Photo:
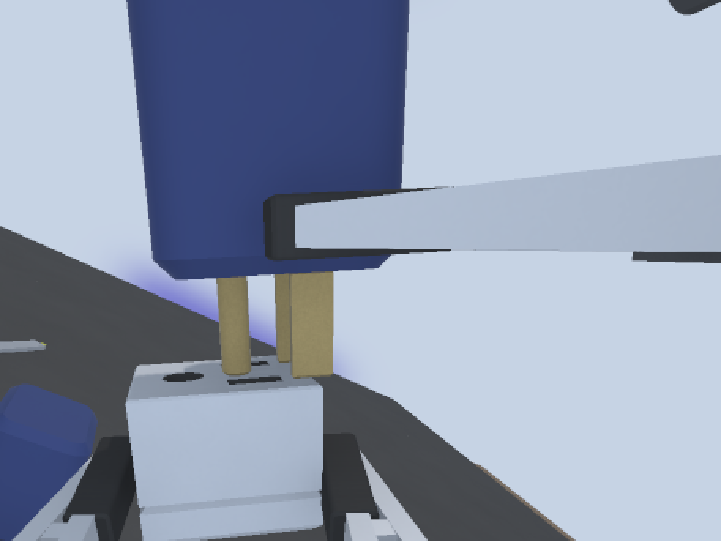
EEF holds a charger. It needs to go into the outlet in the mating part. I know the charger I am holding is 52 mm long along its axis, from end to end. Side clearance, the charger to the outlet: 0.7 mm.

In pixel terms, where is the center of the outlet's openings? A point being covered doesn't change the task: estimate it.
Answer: [218, 374]
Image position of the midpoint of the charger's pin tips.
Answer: [272, 370]
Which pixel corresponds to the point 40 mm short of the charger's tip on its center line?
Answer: [262, 88]
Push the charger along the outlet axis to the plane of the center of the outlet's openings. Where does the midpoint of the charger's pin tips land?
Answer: [272, 371]
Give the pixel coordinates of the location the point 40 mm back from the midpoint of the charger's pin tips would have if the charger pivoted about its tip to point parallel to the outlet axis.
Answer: [262, 88]
